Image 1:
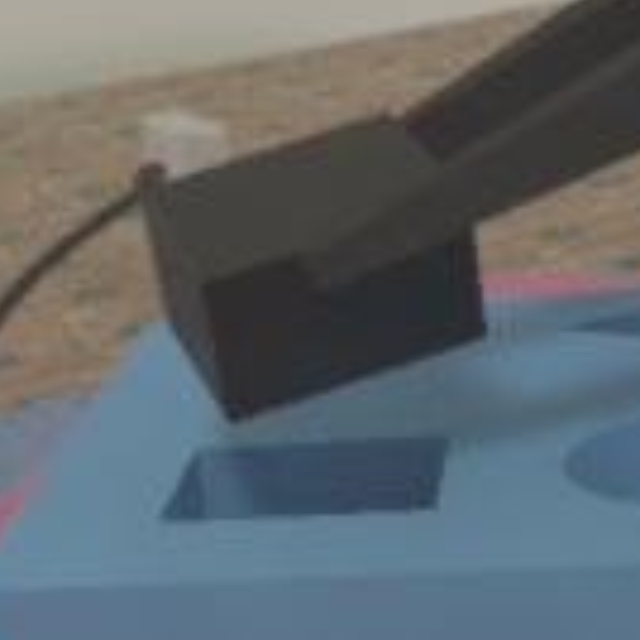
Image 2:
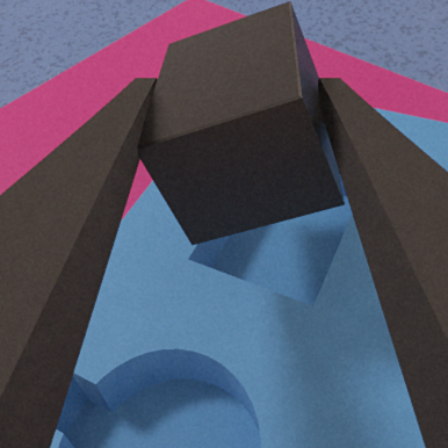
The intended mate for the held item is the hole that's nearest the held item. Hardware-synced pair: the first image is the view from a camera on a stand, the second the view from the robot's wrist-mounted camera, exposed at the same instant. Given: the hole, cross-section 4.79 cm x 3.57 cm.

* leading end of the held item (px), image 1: (324, 332)
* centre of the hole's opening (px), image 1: (308, 477)
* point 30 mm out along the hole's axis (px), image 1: (289, 314)
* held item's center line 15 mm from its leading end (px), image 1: (311, 259)
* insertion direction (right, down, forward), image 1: [0.12, 0.96, 0.25]
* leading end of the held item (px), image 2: (265, 159)
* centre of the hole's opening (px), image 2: (284, 212)
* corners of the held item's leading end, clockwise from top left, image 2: (210, 126), (322, 91), (343, 205), (194, 244)
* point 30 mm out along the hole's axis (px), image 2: (275, 134)
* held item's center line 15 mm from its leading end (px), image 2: (243, 111)
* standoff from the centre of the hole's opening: 26.5 mm
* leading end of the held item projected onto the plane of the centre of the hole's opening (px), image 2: (274, 227)
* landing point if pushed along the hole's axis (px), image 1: (340, 476)
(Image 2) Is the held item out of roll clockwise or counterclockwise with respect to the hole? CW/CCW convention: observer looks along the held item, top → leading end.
counterclockwise
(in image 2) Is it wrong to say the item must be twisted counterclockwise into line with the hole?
Yes
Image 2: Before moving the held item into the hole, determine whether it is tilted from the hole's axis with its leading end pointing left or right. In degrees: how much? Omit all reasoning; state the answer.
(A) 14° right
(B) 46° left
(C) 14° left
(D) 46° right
A
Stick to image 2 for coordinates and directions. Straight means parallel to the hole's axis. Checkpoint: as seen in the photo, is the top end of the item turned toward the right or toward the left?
left
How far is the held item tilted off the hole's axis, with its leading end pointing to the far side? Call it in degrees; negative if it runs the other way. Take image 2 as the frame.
-8
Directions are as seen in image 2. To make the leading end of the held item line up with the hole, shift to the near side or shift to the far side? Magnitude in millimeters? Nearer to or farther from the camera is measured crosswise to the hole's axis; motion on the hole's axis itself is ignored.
far side, 4.8 mm
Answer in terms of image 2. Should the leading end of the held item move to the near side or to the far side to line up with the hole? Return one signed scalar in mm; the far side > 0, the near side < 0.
+4.8
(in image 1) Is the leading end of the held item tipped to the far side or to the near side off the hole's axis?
far side
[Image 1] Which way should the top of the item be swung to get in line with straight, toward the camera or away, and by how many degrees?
Away from the camera, 16°
